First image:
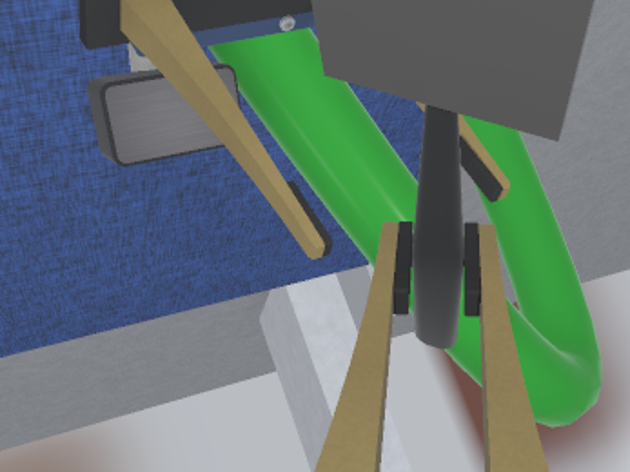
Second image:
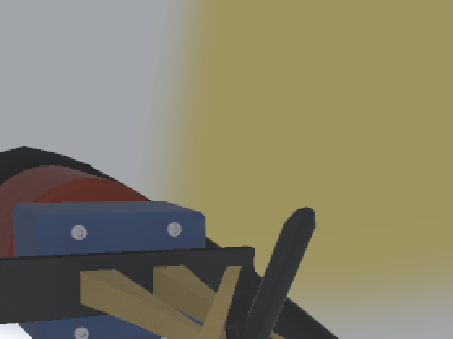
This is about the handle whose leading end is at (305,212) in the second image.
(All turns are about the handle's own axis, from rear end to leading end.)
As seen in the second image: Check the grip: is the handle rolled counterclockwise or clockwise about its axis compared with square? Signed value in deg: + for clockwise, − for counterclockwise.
-17
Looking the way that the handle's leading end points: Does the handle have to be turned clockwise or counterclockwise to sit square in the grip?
counterclockwise
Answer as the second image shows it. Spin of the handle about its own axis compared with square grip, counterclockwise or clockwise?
counterclockwise
